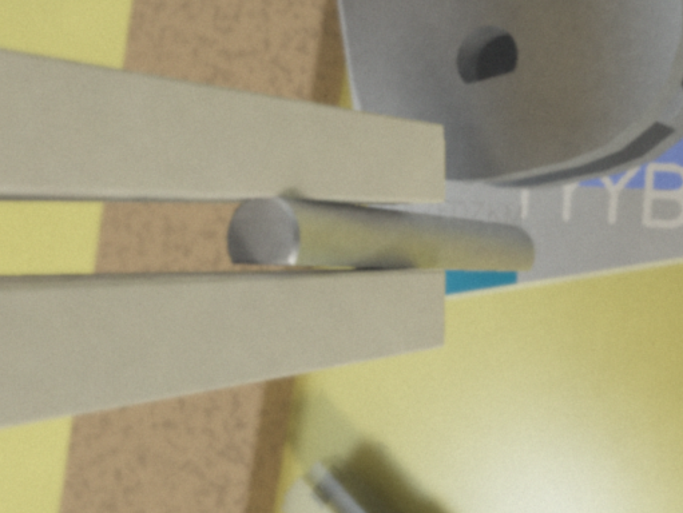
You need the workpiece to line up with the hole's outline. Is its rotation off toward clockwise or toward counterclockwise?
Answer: It's off toward clockwise.

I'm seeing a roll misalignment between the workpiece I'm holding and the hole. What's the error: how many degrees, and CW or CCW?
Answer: 10° CW

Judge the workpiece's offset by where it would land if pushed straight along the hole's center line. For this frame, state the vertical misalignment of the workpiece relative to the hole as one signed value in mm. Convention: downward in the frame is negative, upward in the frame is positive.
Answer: -22 mm

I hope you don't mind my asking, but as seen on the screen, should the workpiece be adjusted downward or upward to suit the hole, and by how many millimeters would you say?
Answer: Upward, 22 mm

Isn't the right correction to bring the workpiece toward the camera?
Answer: No

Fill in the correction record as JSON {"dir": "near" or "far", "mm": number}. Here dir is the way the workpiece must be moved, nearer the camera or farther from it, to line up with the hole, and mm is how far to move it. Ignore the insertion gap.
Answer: {"dir": "far", "mm": 8}

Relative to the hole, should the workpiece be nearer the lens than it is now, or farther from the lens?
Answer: Farther
